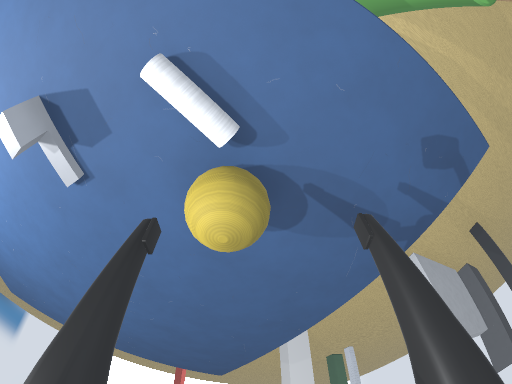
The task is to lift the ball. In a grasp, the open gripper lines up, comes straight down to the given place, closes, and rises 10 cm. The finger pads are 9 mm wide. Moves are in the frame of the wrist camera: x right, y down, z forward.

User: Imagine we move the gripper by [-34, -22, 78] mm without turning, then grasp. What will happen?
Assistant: A finger catches its edge, and pushes it aside.

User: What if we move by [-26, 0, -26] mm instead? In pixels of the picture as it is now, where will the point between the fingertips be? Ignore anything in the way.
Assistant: [179, 233]

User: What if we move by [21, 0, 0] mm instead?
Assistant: [305, 223]
